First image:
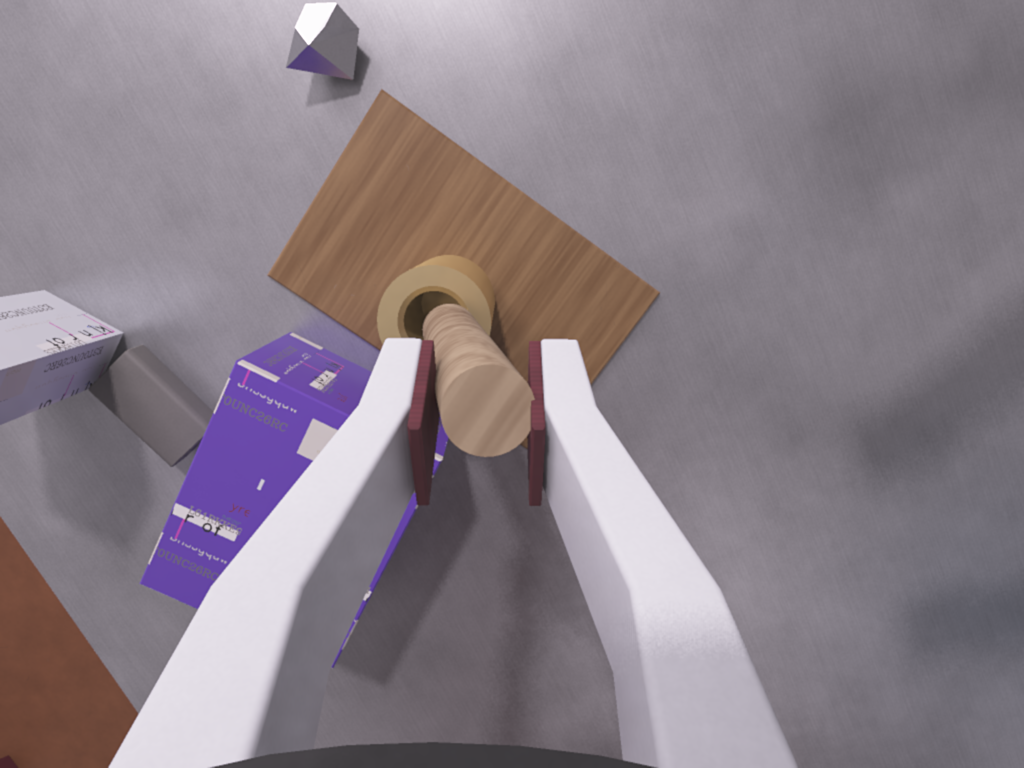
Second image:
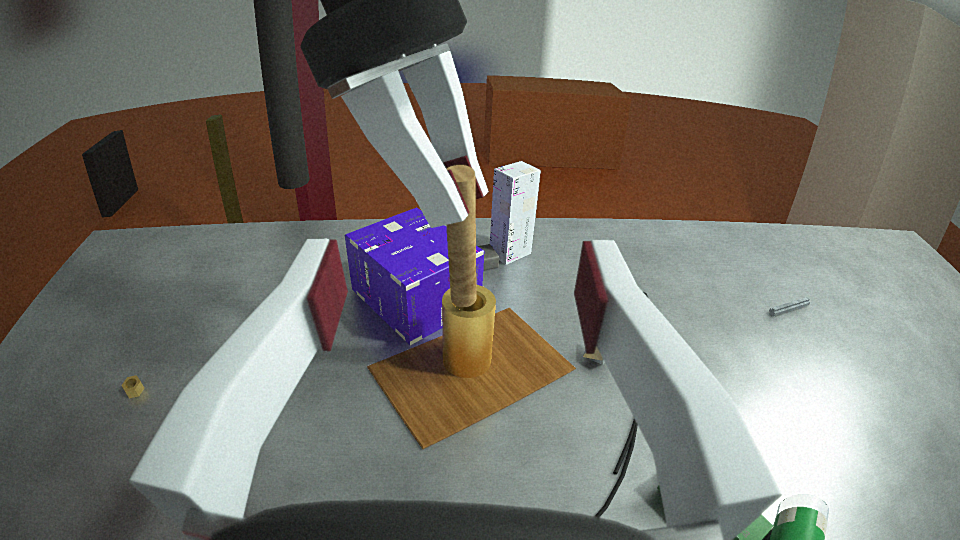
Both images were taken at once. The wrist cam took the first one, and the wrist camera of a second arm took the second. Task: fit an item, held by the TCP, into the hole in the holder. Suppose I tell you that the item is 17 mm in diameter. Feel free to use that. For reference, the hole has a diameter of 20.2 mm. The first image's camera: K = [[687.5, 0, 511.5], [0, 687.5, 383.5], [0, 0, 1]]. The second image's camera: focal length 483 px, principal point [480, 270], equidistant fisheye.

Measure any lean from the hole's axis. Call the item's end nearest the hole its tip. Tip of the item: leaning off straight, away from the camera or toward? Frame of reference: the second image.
Away

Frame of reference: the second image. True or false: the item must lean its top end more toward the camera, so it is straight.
False

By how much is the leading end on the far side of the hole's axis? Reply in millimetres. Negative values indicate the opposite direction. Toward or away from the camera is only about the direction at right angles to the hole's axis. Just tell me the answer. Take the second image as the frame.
-4.6

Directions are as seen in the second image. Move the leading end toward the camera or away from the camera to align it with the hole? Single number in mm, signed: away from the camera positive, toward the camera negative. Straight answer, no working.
4.6

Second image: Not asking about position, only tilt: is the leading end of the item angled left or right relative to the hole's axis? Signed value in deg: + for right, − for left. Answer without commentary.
2
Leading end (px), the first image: [449, 330]
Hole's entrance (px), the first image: [434, 322]
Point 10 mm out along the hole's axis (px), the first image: [430, 327]
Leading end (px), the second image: [463, 297]
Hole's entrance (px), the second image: [468, 300]
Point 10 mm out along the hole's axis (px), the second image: [469, 288]
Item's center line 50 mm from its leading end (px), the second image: [461, 240]
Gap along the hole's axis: 5.7 mm
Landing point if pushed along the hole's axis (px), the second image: [463, 304]
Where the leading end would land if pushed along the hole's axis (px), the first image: [451, 328]

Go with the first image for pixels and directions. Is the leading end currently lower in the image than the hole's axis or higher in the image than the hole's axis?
Lower

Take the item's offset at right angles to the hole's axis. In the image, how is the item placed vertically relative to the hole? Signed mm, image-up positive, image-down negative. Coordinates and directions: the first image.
-1.7 mm
